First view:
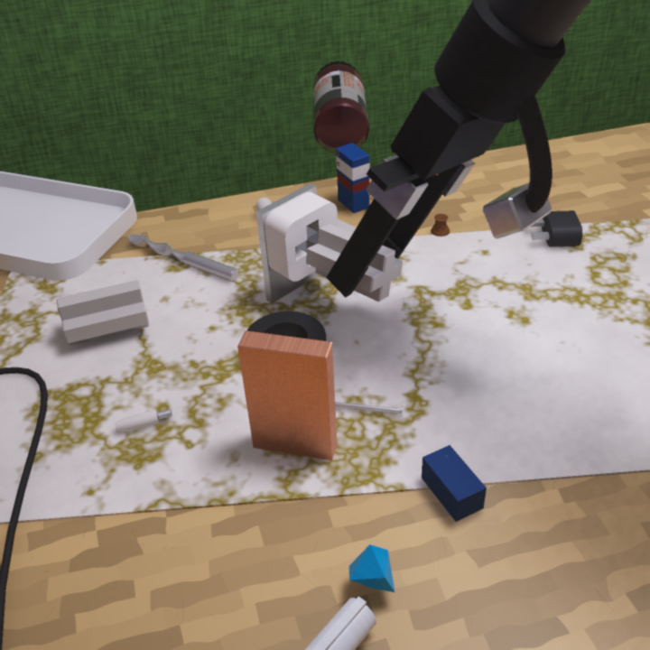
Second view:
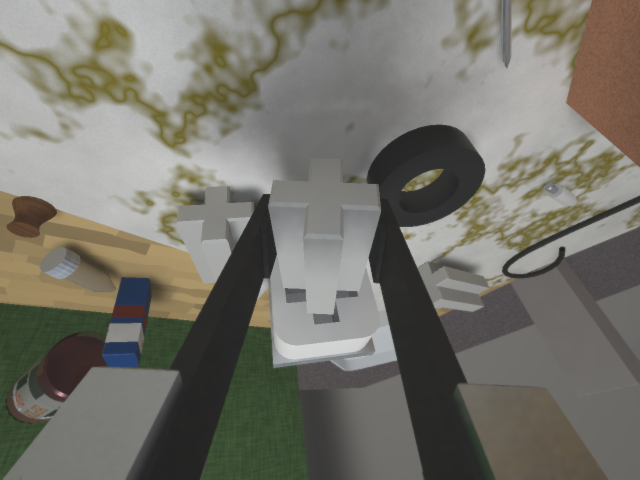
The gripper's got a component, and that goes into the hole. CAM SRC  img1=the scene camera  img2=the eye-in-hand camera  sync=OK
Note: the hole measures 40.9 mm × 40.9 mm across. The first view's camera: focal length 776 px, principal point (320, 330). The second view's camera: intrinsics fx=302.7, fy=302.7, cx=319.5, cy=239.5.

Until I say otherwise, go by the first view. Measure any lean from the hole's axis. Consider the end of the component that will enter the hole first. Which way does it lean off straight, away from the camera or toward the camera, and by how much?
Toward the camera, 4°
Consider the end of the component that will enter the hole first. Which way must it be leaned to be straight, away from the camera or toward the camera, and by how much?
Away from the camera, 4°
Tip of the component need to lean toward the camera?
No
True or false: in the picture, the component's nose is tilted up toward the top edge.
False
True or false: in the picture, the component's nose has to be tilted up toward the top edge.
True
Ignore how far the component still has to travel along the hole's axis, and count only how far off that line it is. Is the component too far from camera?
Yes
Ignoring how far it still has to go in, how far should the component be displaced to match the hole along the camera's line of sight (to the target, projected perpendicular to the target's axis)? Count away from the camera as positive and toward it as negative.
-1.3 mm
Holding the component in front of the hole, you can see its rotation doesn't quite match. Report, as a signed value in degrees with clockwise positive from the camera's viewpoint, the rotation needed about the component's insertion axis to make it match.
-11 degrees
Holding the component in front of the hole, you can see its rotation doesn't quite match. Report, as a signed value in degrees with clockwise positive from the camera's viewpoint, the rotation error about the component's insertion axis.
+11 degrees
